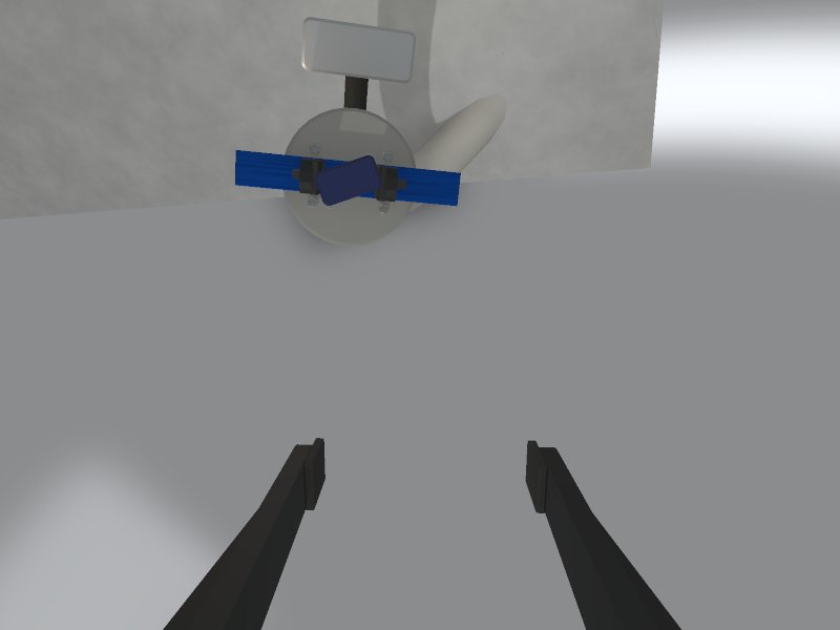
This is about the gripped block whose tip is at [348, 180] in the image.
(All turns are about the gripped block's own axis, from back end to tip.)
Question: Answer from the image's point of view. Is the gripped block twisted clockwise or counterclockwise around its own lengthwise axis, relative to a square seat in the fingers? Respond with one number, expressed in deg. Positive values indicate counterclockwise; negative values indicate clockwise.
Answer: 24
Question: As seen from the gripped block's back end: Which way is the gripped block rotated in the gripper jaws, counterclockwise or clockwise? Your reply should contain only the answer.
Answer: clockwise
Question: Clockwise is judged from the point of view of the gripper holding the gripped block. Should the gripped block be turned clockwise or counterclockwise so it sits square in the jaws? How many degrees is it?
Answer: counterclockwise, 24 degrees
